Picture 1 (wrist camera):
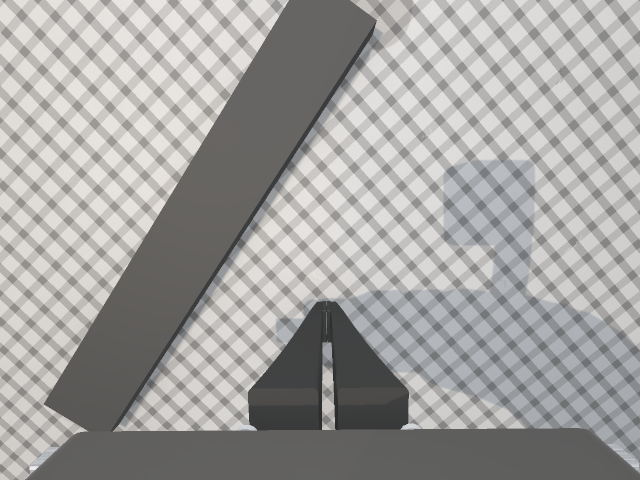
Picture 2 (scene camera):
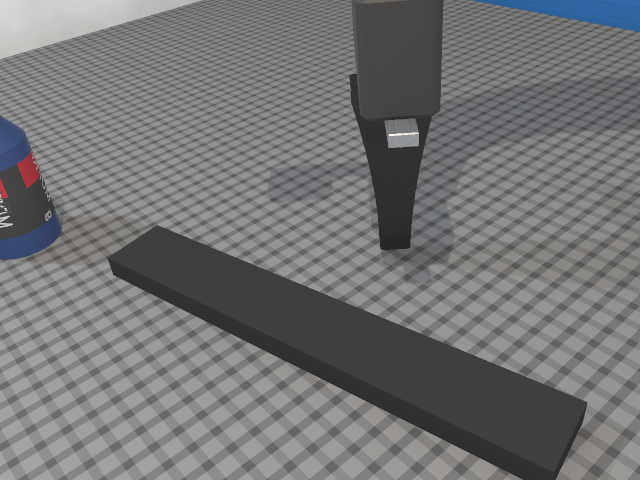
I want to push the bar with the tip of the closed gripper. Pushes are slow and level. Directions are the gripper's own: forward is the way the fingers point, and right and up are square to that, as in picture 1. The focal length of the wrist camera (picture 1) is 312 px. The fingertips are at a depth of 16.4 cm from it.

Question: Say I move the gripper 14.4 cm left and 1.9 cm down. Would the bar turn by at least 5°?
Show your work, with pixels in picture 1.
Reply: The push goes from [326, 315] to [60, 352].
In picture 1, it goes mostly left.
The center of mass is at [200, 227].
The push's line passes below the center of mass.
Pushing left, below the center of mass, turns it clockwise.
Answer: Yes
